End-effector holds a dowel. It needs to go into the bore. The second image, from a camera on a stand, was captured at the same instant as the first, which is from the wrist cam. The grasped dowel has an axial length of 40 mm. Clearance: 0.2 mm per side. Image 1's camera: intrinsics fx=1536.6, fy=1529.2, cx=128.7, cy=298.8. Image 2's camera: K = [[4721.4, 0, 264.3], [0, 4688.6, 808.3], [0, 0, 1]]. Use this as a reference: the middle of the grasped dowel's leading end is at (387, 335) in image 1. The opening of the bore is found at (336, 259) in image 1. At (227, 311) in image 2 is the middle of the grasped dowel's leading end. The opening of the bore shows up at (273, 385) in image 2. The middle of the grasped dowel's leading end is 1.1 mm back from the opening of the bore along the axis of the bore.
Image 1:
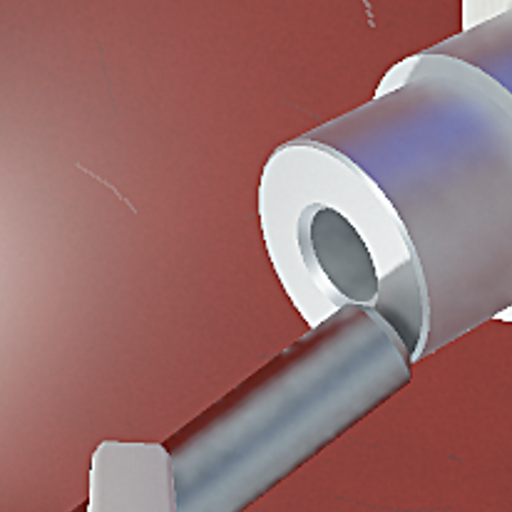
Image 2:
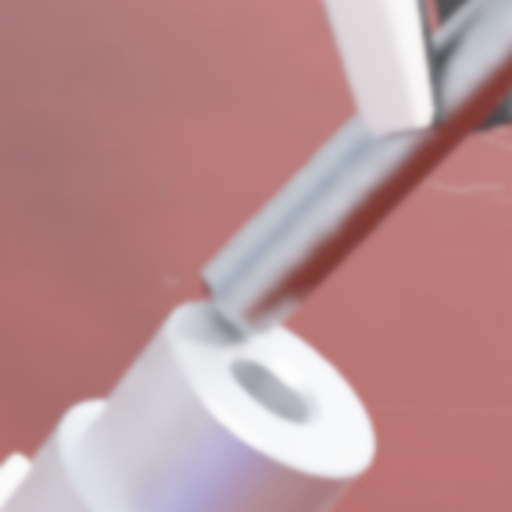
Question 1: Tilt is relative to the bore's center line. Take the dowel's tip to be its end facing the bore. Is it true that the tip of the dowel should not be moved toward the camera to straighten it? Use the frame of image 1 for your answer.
Yes
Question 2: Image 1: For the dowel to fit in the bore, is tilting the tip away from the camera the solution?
Yes
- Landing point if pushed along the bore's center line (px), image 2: (220, 320)
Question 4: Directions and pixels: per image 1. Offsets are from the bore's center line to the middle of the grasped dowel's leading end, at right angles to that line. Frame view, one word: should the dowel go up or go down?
up
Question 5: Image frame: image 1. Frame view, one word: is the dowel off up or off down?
down
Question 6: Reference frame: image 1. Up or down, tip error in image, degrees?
Up 8°
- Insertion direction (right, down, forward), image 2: [-0.56, 0.66, 0.50]
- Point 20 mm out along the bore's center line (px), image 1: (145, 361)
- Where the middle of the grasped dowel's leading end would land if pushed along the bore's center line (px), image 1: (397, 329)
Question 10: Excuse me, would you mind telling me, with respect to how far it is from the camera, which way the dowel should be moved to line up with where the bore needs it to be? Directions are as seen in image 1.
Farther from the camera
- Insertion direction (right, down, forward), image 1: [0.82, -0.42, 0.39]
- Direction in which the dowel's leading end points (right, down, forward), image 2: [-0.70, 0.68, 0.21]
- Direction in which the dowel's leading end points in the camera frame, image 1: [0.80, -0.59, 0.13]
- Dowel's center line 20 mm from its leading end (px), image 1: (195, 481)
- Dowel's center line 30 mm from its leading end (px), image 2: (465, 71)
